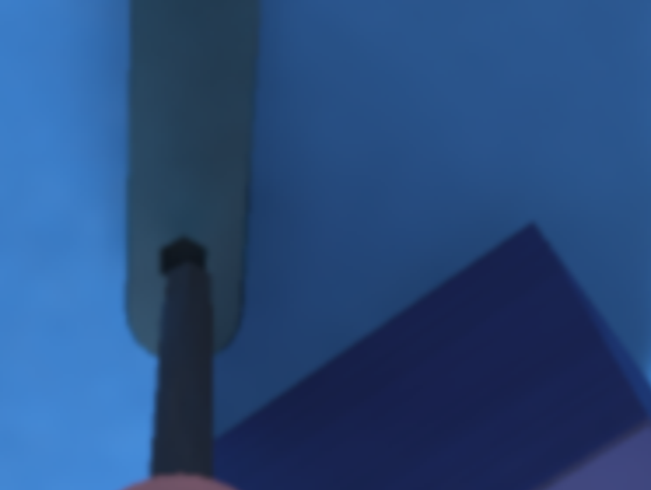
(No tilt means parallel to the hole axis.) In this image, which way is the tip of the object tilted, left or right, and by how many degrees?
Right, 2 degrees
